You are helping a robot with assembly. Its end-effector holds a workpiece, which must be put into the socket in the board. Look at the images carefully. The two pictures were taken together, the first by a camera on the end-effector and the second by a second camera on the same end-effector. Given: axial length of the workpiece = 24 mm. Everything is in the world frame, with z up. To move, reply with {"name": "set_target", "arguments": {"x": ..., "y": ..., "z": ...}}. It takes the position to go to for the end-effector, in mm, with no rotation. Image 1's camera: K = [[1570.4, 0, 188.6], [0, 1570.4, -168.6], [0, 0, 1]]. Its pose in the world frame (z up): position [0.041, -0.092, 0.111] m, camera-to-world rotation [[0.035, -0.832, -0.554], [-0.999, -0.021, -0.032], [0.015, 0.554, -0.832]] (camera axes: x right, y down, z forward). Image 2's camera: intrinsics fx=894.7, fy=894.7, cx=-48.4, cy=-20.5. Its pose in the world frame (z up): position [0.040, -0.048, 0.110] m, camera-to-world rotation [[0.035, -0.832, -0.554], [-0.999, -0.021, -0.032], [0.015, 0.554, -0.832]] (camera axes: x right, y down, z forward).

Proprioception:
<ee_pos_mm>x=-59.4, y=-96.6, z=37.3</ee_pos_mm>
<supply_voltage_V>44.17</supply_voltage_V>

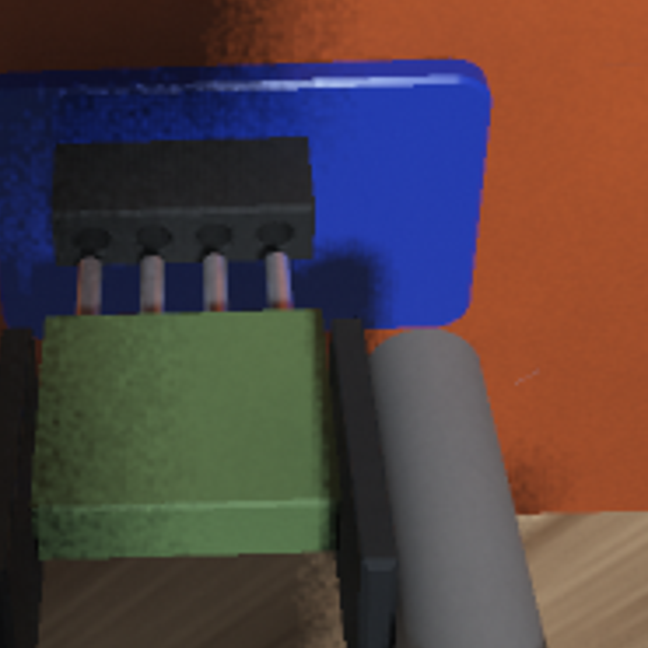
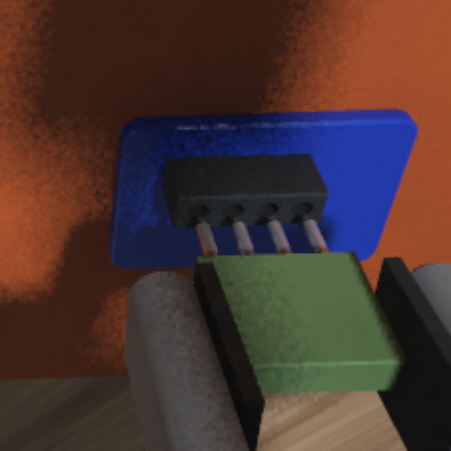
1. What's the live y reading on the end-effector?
-96.6 mm
